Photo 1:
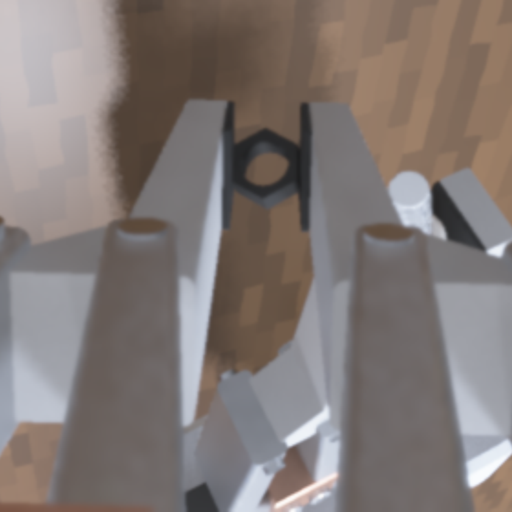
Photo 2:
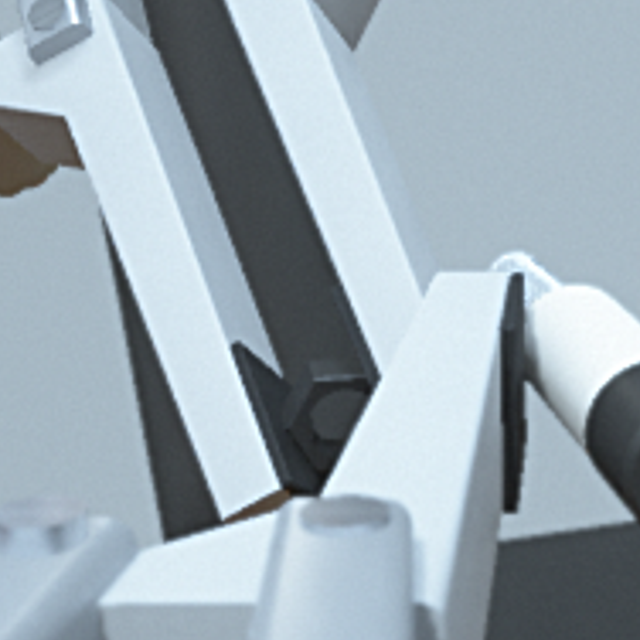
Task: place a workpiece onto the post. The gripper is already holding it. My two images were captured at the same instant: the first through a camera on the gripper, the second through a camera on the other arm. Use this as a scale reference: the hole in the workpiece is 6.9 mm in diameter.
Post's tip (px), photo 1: (408, 189)
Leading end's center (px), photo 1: (269, 174)
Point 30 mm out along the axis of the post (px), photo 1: (397, 95)
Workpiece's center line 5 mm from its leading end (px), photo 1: (264, 162)
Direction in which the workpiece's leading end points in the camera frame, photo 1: [0.16, 0.44, 0.88]
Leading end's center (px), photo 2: (345, 424)
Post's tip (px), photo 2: (515, 282)
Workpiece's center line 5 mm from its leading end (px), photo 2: (338, 406)
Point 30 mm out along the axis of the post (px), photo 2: (453, 218)
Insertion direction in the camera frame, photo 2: [0.25, 0.20, -0.95]
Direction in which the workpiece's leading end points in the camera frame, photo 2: [0.25, 0.25, -0.94]
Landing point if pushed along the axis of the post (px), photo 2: (345, 426)
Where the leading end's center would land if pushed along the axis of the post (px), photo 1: (269, 175)

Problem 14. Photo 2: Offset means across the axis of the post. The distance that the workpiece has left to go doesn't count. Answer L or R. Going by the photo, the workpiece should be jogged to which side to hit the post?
R

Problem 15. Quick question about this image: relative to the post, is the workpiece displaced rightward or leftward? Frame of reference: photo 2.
It's displaced leftward.

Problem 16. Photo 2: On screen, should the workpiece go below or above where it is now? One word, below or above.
above

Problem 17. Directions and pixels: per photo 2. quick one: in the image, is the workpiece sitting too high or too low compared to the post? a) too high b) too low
b
